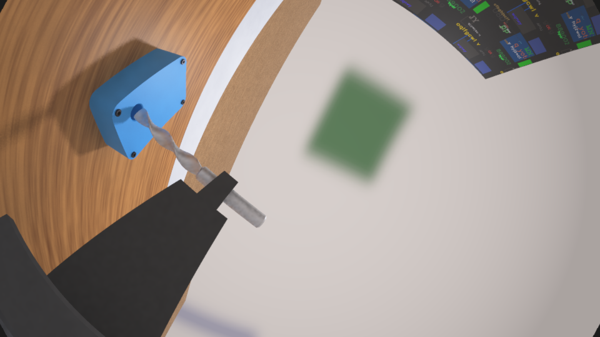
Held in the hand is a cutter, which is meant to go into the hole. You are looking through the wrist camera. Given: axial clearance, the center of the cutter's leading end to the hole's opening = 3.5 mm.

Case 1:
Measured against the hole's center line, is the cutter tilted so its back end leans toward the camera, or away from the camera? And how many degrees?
Away, 4°
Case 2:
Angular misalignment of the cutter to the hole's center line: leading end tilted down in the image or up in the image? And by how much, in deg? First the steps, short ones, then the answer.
Leading end at (139, 112)
50 mm back along its center line: (187, 160)
If it were straight, that would be at (196, 141)
The difference has a component of 21.7 px down in the image
At about 1.64 px/mm, that's 21.7 / 1.64 = 13.2 mm
Its back end leans asin(13.2 / 50) = 15° that way, so its leading end points up in the image
Answer: Up, 15°
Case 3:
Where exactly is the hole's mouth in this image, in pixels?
(137, 112)
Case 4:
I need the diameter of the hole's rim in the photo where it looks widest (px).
18 px
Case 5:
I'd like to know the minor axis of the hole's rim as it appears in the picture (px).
10 px
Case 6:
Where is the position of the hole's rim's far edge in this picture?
(141, 114)
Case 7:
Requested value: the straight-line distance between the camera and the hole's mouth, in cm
16.0 cm
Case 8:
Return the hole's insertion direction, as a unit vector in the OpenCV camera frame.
[-0.90, -0.41, -0.13]
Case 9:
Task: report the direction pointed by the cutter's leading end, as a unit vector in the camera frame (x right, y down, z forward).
[-0.75, -0.64, -0.18]
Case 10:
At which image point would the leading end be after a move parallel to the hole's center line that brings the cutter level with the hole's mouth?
(135, 111)
